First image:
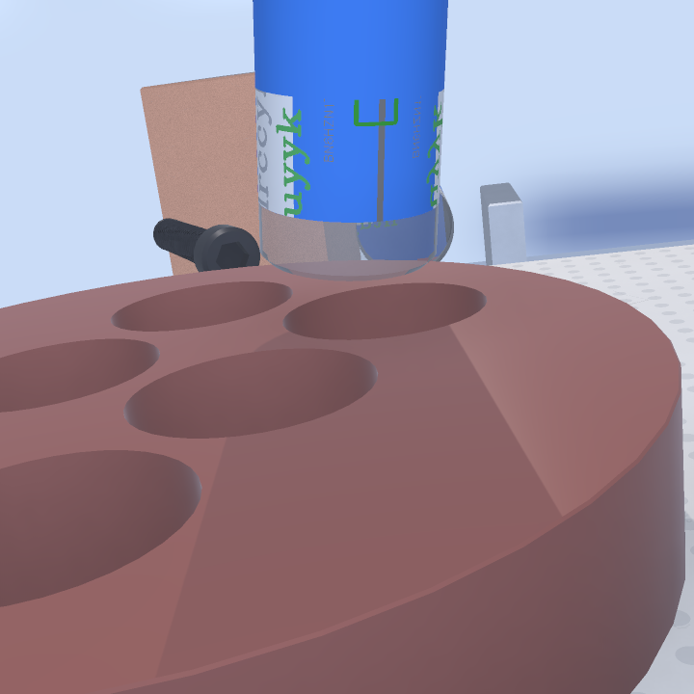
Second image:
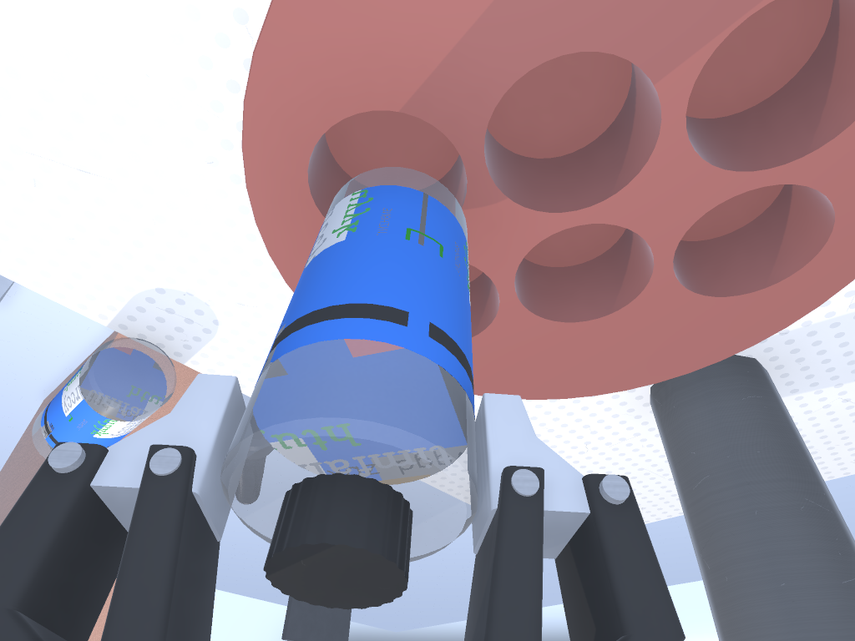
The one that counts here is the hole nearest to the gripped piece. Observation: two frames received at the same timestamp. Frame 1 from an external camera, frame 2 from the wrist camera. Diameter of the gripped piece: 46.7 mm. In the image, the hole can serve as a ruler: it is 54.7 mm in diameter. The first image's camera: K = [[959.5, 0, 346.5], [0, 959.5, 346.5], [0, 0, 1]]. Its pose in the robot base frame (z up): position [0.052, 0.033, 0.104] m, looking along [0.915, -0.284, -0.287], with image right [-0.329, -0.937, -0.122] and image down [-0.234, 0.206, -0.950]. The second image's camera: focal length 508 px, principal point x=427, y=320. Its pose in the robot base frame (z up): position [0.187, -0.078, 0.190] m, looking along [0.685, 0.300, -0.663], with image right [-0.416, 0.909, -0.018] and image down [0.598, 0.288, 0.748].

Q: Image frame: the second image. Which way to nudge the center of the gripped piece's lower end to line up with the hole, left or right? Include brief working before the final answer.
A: Leading end at x=397, y=231, hole at x=387, y=187
Gap along the axis ≈ 15.0 mm
Pushed straight in, it lands at x=399, y=204
Its miss has a component of 13.9 px right
Scale that way ≈ 2.87 px/mm
Offset = 13.9 / 2.87 = 4.8 mm
Final answer: left
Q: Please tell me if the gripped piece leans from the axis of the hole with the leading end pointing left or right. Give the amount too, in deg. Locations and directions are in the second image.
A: right, 3°
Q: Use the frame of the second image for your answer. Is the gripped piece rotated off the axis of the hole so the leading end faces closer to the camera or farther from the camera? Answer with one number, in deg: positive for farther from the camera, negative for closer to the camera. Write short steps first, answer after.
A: Leading end at x=397, y=231
50 mm back along its center line: x=380, y=326
If it were straight, that would be at x=386, y=348
The difference has a component of 18.9 px closer to the camera
At about 2.39 px/mm, that's 18.9 / 2.39 = 7.9 mm
Its tail end leans asin(7.9 / 50) = 9° that way, so its leading end points farther from the camera
Final answer: 9
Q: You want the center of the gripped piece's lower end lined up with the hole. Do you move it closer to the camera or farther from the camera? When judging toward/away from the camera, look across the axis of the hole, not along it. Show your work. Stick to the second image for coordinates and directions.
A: The second image: leading end at x=397, y=231, hole at x=387, y=187
The first image: leading end at x=348, y=255, hole at x=384, y=308
Let g be the gap along the axis, d the offset away from the second image's camera, and s the offset to the right in the second image
s ≈ 4.8 mm
In the second image it looks 13.8 mm out along the axis: 0.56 g + 0.83 d - 0.02 s = 13.8
In the first image it looks 15.2 mm out along the axis: 0.97 g + 0.2 d - 0.15 s = 15.2
Solving: g = 15.1 mm, d = 6.6 mm
Final answer: closer
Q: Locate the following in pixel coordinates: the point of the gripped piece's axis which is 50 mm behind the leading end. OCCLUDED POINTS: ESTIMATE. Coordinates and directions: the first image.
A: x=349, y=59
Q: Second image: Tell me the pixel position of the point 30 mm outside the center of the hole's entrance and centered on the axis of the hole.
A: x=380, y=243
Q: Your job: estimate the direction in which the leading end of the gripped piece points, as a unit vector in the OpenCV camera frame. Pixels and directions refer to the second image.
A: [0.04, -0.63, 0.78]
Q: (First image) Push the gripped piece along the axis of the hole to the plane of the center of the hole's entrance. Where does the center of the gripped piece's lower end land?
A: x=354, y=309
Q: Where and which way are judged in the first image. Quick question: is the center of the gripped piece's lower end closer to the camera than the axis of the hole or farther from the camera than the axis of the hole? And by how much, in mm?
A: farther, 2.6 mm
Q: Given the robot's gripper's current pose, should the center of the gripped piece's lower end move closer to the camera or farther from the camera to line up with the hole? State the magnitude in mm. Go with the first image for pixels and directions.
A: closer, 2.6 mm
